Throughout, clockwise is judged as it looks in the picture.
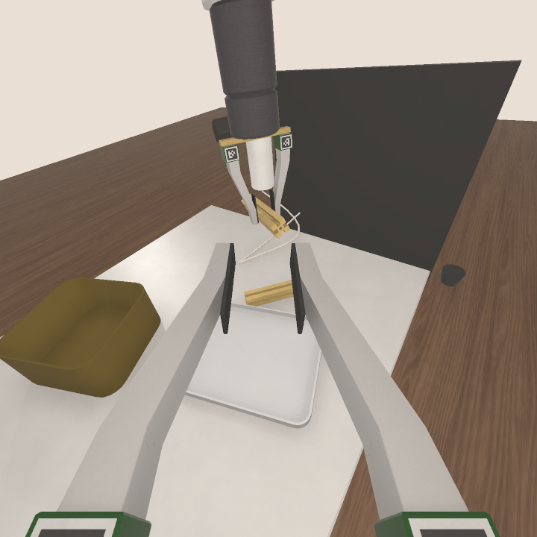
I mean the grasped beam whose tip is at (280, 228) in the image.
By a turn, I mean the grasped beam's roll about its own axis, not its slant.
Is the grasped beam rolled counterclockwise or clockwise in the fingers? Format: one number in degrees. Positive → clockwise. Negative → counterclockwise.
-22
